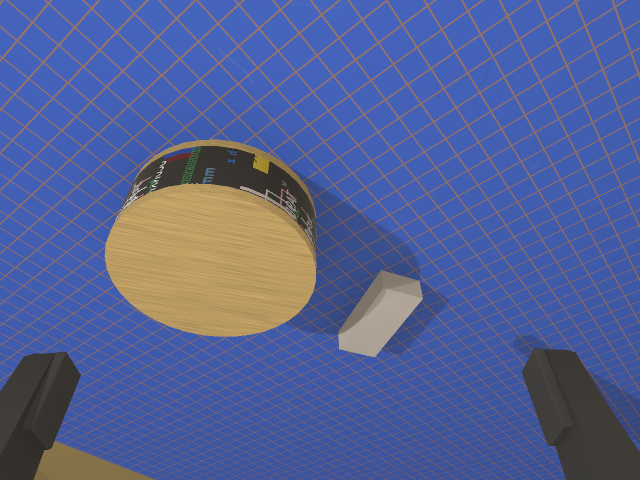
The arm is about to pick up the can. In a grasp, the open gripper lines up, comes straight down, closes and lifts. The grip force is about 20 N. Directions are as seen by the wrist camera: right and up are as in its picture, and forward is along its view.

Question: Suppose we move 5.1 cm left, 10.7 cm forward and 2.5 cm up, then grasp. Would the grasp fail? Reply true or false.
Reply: true

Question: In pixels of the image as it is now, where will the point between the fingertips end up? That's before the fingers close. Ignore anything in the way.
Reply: [195, 244]

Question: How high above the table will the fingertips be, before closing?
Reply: 1.4 cm

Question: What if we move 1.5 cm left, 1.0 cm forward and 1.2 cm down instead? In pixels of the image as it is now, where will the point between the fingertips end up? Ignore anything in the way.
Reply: [242, 398]

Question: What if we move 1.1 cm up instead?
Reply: [300, 311]

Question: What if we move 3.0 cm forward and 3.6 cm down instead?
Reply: [305, 460]

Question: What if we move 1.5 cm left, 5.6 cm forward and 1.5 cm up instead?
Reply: [264, 275]
